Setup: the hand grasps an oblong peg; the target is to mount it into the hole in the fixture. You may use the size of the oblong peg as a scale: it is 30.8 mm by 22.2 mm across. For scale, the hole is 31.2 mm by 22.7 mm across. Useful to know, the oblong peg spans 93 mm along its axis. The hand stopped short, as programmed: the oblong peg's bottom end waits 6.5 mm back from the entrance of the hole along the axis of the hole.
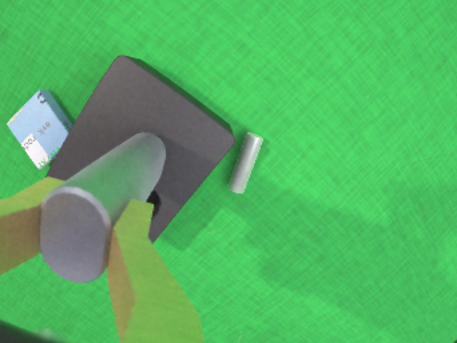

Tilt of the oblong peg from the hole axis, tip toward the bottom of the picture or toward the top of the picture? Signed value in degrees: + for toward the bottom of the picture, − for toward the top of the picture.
1

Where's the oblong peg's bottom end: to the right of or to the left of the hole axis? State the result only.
Right

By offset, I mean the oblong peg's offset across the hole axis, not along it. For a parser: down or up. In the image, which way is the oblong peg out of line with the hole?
up

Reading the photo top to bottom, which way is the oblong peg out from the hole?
Toward the top

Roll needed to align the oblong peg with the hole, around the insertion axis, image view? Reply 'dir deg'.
cw 22

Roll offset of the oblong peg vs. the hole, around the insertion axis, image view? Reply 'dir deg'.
ccw 22
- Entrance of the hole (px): [137, 208]
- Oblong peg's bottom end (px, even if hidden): [144, 159]
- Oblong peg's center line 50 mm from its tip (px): [116, 189]
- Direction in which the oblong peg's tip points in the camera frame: [0.05, -0.40, 0.91]
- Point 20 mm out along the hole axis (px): [129, 222]
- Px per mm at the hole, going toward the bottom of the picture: 1.5
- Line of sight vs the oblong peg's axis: 19°
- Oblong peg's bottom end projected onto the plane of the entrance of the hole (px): [146, 157]
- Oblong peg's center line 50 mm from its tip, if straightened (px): [118, 192]
